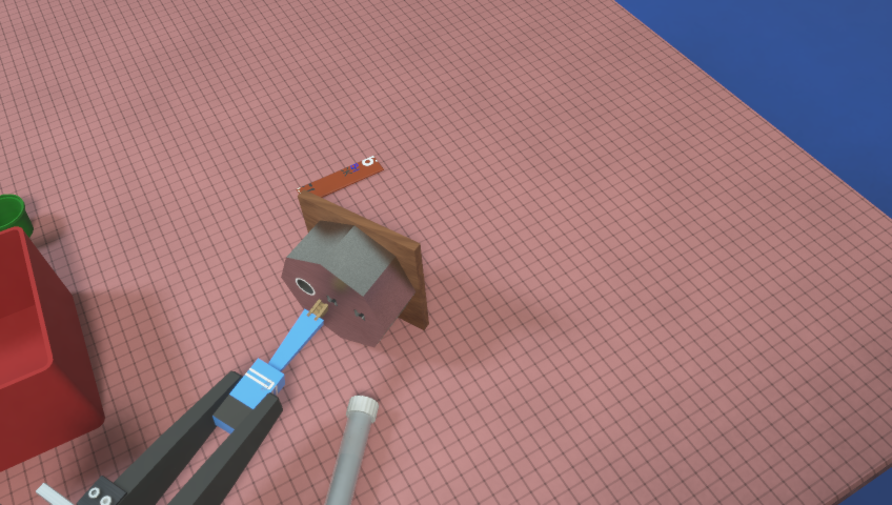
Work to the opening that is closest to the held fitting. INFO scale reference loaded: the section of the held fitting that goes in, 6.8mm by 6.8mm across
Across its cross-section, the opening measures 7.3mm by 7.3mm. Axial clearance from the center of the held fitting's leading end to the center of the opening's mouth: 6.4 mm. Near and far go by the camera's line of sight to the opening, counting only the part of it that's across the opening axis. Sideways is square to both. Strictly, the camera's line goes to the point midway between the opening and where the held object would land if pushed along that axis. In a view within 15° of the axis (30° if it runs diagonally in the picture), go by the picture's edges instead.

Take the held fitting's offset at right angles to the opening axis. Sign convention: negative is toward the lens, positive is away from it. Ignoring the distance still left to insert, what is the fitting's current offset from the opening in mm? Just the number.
-2.8
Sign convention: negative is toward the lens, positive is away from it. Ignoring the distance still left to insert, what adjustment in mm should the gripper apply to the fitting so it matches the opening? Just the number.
2.8
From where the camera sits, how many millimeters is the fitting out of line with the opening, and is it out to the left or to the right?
2.2 mm, to the left
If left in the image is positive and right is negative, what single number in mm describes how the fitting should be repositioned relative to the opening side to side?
-2.2 mm
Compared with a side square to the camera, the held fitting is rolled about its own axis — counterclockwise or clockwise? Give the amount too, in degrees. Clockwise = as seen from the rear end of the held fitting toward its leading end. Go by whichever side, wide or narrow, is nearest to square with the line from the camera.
Can't tell exactly from this view: probably between 7° clockwise and 35° counterclockwise. I'd look again from closer, or from another side.
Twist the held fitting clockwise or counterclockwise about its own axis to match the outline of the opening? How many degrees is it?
Can't tell exactly from this view: somewhere between 24° clockwise and 19° counterclockwise. I'd look again from closer, or from another side.
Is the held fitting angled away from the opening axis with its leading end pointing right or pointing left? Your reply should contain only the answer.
left
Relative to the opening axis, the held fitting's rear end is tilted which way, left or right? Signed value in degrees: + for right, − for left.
2
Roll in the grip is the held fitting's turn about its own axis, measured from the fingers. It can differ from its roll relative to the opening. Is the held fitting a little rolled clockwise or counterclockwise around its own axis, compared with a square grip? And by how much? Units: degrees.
Hard to tell from this view: probably between 29° clockwise and 14° counterclockwise. I'd look again from closer, or from another side.
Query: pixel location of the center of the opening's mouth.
x=331, y=300
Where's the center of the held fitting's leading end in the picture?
x=323, y=304
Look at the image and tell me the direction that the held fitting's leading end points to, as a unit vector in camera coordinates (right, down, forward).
[0.49, -0.70, 0.52]
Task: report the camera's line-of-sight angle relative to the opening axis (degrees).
68°
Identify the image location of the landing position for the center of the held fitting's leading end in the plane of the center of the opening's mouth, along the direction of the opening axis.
x=330, y=296
